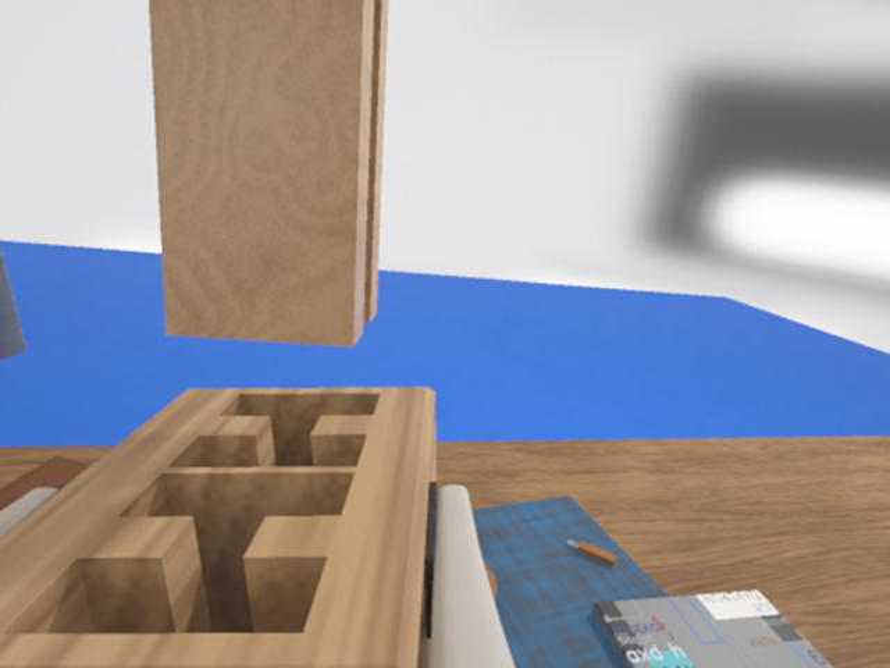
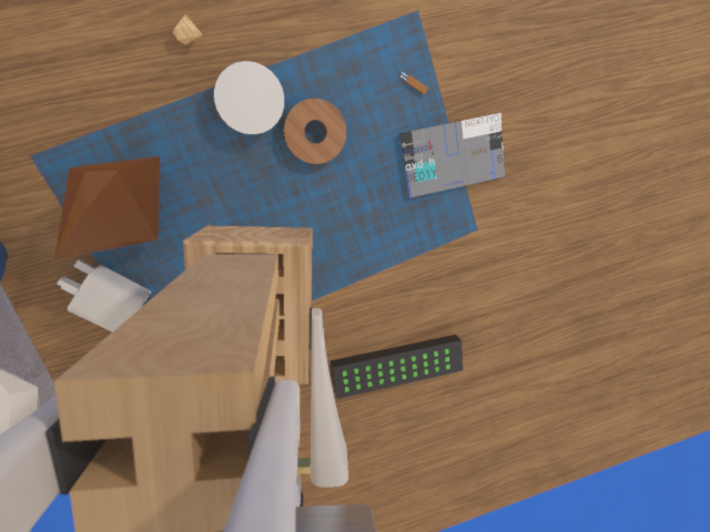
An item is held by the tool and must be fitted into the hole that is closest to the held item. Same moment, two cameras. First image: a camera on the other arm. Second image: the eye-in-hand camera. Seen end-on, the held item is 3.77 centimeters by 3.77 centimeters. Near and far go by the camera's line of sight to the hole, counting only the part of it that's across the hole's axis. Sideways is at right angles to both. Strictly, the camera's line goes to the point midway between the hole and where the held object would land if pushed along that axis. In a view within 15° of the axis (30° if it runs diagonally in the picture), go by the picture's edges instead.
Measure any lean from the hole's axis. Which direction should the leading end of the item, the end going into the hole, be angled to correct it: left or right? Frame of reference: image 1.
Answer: right
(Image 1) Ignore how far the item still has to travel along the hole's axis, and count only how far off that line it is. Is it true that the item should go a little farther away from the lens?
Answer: No
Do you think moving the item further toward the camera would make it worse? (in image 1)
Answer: No
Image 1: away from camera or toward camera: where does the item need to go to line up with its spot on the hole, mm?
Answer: toward camera, 5.2 mm
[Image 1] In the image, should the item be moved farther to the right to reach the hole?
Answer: No
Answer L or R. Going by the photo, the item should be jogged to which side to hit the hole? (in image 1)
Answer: L
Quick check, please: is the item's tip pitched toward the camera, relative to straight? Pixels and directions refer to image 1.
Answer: Yes
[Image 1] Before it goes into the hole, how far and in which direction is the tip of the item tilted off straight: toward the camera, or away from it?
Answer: 2° toward the camera
